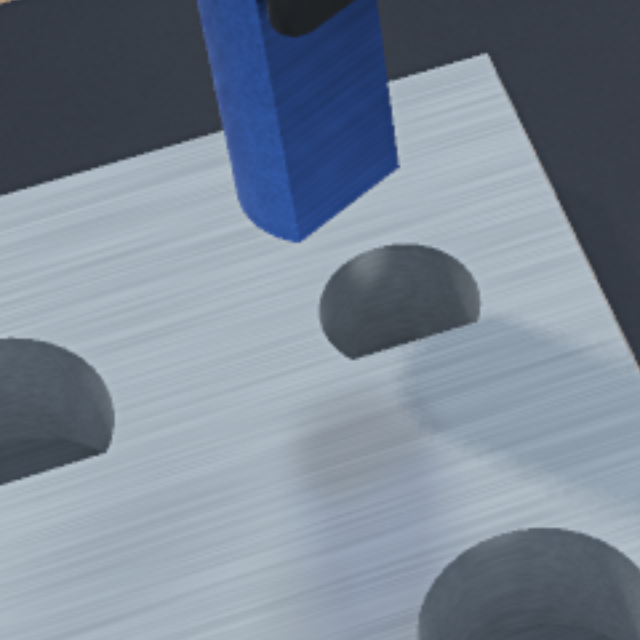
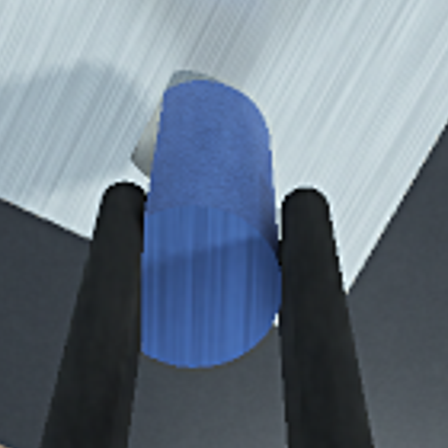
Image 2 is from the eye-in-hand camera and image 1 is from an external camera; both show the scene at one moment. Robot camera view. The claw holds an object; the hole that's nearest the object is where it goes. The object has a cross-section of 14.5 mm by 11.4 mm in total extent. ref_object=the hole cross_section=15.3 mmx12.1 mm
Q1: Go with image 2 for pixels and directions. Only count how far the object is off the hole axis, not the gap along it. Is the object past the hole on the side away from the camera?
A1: No

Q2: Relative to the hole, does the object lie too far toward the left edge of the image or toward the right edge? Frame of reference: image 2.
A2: It lies too far toward the right edge.

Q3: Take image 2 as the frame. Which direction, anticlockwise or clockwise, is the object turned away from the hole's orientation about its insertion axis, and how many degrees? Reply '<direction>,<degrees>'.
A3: anticlockwise,25
